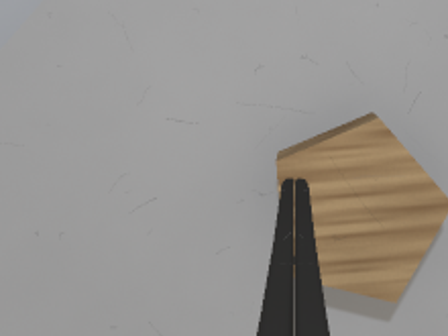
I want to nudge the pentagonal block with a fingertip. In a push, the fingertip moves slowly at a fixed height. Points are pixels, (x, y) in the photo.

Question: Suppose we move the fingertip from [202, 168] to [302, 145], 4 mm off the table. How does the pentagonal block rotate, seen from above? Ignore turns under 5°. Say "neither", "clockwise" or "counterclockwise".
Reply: clockwise
